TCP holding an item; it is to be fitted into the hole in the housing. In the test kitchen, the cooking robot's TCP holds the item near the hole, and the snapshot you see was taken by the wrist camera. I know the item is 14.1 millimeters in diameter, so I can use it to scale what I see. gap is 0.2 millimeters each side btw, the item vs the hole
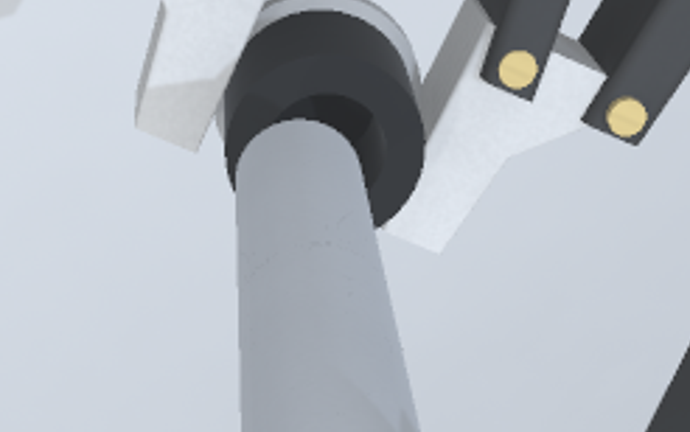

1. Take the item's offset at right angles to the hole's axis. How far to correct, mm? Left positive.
-3.5 mm
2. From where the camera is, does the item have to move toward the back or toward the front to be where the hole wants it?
back
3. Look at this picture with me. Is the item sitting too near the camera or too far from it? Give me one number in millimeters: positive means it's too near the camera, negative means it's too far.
+2.5 mm
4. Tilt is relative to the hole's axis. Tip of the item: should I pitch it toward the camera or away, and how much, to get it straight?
Toward, 3°
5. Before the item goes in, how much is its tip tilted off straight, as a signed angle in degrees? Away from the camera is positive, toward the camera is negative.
+3°
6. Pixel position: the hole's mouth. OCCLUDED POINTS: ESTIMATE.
(325, 152)
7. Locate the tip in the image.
(298, 181)
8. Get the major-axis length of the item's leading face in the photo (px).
127 px
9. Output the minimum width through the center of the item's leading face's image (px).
120 px
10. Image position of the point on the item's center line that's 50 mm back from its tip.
(321, 368)
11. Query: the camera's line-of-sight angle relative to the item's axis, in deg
19 deg
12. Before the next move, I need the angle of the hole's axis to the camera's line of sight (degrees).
21 deg
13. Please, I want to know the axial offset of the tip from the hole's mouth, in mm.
14.0 mm
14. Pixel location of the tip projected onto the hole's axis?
(331, 197)
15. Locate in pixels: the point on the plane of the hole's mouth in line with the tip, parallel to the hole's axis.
(293, 136)
